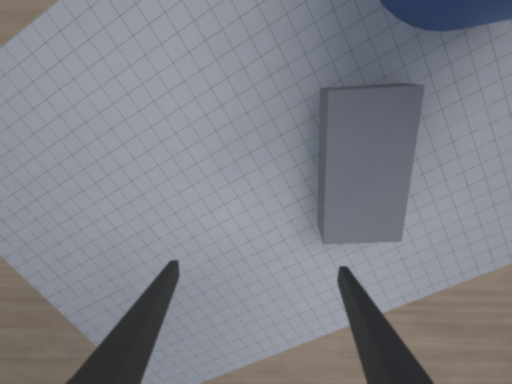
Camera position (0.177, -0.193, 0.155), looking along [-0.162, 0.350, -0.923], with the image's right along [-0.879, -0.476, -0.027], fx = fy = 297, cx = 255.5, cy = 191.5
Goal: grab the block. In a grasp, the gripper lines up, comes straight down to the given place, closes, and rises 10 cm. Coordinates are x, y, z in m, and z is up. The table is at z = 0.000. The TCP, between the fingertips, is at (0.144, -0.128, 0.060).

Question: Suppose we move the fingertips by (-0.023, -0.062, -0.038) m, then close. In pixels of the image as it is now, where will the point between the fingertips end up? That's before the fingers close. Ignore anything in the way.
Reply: (371, 139)

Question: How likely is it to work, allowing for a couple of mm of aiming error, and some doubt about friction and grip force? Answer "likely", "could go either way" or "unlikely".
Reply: could go either way
